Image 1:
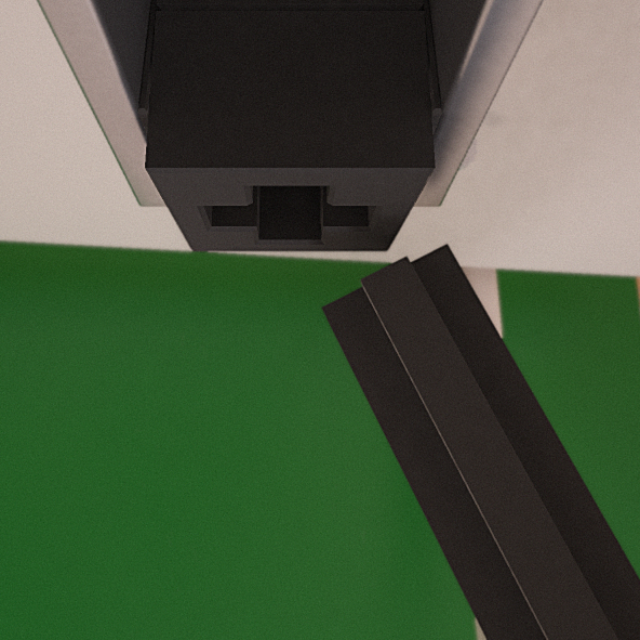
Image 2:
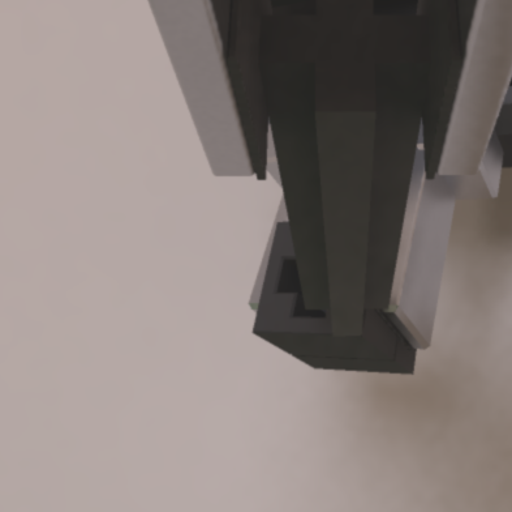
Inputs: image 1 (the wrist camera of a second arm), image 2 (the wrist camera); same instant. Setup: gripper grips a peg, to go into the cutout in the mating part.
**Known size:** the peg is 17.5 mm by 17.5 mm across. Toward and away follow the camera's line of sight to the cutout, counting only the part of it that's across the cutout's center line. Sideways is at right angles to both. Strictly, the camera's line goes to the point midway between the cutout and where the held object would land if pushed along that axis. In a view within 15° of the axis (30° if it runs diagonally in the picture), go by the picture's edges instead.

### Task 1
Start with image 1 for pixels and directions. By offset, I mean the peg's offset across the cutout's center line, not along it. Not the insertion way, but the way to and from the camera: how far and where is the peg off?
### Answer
8.1 mm too far from the camera
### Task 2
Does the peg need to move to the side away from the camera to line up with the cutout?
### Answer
No
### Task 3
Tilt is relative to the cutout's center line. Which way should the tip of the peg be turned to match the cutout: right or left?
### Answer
Right
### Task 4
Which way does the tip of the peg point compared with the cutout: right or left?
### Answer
Left
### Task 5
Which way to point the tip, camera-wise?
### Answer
Away from the camera.
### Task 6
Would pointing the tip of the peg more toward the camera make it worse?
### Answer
Yes
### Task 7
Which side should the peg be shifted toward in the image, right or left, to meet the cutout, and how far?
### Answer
Left, 11.4 mm
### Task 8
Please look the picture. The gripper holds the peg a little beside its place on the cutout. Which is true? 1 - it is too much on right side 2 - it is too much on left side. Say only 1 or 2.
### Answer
1
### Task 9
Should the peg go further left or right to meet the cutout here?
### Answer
left
